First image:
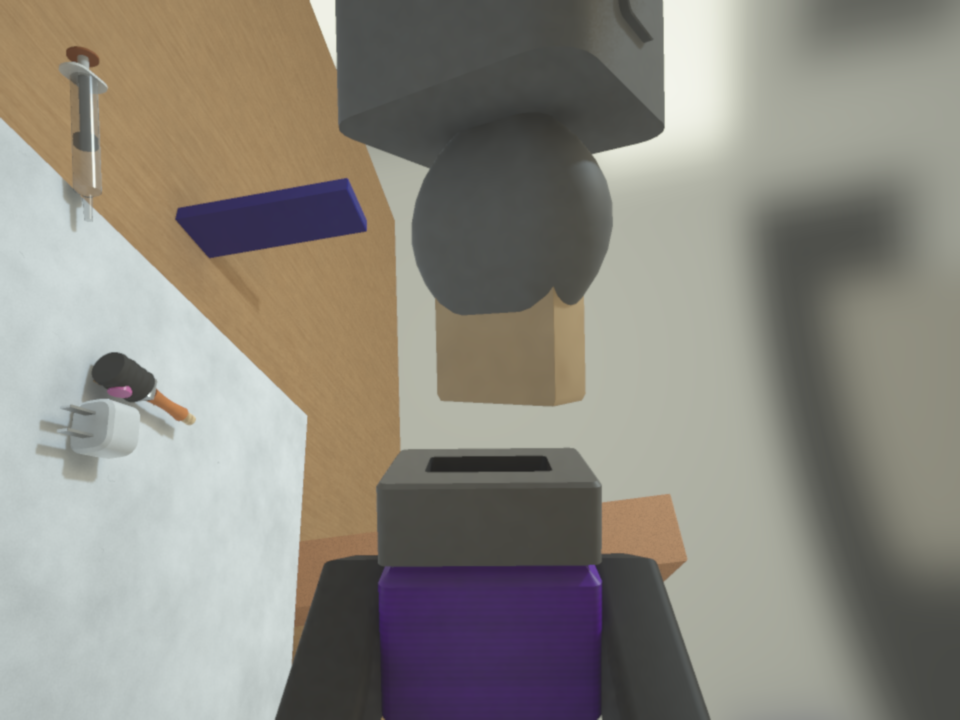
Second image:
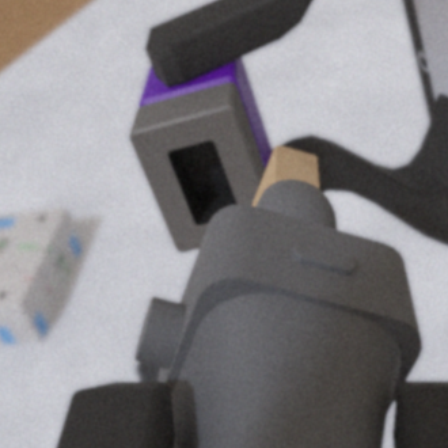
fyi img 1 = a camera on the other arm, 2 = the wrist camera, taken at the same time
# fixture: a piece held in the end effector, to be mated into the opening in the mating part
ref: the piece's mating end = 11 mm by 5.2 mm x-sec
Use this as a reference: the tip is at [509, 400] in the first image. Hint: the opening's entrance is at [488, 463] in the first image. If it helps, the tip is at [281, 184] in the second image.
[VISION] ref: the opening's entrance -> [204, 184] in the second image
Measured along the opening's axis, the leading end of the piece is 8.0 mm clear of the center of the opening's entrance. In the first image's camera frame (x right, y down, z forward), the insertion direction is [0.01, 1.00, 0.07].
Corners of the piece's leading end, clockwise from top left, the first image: [440, 401], [475, 396], [582, 400], [552, 406]
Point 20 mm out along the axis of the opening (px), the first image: [486, 265]
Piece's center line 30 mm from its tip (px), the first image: [502, 26]
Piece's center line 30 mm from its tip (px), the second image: [281, 377]
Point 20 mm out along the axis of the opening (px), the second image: [194, 282]
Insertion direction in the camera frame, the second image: [-0.04, -0.42, 0.91]
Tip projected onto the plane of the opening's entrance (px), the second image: [279, 152]
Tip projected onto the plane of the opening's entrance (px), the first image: [510, 496]

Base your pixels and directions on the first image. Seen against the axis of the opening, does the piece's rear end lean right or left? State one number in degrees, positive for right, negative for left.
-0.6

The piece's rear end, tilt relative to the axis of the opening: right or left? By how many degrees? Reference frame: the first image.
Left, 0.6°

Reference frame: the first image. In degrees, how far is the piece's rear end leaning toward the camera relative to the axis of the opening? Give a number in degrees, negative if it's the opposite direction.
-2.4

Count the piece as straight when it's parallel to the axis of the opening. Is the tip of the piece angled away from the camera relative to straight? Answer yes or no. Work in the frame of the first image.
no

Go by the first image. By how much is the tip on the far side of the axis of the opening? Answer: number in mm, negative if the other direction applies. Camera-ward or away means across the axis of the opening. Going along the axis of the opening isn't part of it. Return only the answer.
-11

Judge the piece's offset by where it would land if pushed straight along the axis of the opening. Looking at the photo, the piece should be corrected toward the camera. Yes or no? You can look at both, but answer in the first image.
No

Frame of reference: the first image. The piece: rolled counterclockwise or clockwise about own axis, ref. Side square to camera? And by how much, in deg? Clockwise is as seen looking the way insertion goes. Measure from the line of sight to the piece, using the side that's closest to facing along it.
Clockwise, 32.5°

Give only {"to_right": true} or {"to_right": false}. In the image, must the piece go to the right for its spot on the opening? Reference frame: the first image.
{"to_right": false}

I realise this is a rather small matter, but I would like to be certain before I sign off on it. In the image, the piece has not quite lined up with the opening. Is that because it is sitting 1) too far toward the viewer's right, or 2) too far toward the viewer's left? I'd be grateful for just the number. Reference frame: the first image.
1

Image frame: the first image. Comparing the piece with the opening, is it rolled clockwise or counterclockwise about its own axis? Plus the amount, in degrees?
Clockwise, 34.7°

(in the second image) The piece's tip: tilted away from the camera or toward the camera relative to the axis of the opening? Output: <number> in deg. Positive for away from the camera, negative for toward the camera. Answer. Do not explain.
-1.3
